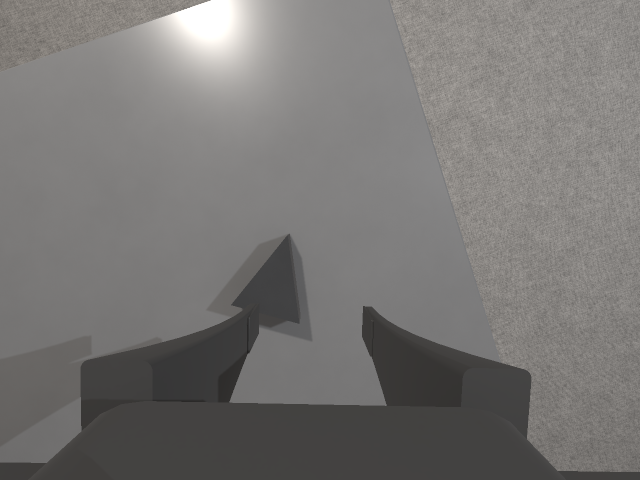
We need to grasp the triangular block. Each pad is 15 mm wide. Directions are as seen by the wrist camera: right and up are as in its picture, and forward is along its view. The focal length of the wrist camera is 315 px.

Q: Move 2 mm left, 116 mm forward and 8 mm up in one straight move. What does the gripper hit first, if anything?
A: The triangular block

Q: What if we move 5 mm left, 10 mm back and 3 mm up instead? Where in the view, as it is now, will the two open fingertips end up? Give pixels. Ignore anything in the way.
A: [242, 318] and [352, 320]

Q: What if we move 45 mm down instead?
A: [259, 415] and [362, 417]

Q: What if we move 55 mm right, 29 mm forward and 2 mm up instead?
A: [368, 302] and [453, 304]

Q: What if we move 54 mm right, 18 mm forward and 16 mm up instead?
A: [369, 278] and [460, 280]

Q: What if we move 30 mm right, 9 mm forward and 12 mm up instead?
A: [323, 290] and [419, 292]

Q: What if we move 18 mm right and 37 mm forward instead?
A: [302, 302] and [384, 304]

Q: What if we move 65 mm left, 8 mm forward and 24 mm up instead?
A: [129, 264] and [227, 267]

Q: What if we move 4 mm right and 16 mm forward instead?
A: [273, 310] and [366, 313]
